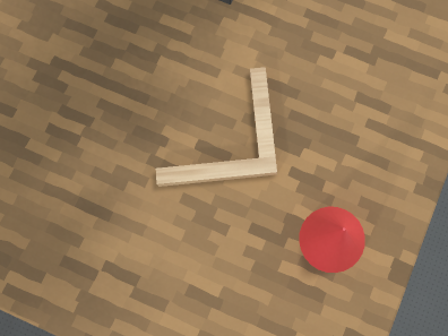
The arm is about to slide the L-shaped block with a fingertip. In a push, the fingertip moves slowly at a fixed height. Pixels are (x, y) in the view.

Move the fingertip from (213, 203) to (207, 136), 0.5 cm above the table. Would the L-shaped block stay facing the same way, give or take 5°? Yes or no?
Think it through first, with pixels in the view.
In the view, it goes mostly up.
The center of mass is at (237, 145).
The push's line passes left of the center of mass.
Pushing up, left of the center of mass, turns it clockwise.
Answer: No
